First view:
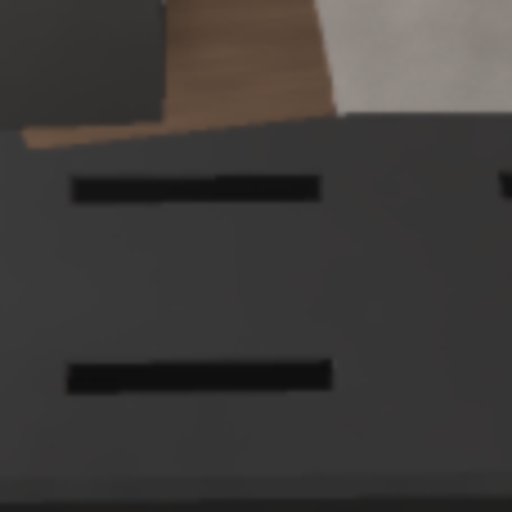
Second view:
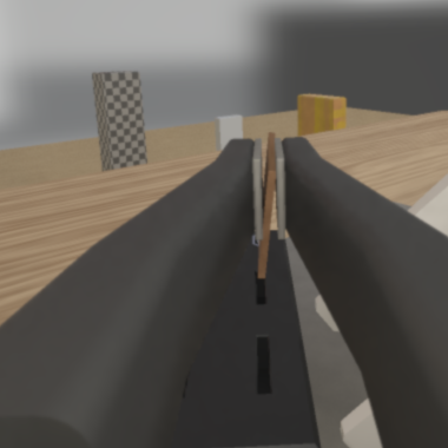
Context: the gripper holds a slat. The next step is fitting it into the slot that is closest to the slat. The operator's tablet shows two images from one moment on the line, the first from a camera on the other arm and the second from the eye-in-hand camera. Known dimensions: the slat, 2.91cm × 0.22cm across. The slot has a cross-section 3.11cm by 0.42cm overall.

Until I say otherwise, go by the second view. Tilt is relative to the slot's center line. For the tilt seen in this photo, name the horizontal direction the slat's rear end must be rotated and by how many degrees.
Left, 6°
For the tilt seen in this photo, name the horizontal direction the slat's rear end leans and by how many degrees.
Right, 6°
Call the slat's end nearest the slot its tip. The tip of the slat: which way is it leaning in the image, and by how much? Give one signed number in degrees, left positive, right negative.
6°
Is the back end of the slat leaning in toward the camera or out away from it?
toward
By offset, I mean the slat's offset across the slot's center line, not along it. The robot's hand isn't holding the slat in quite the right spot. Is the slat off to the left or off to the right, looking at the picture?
It's off to the right.
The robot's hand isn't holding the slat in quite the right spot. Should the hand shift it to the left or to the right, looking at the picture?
It should shift it to the left.
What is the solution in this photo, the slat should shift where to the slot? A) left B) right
A
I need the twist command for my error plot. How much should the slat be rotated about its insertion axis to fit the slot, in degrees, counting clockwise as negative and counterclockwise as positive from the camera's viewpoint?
2°
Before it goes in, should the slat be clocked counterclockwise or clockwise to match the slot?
counterclockwise
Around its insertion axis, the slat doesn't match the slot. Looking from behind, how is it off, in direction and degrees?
Clockwise by 2°
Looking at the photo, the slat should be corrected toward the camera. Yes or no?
No
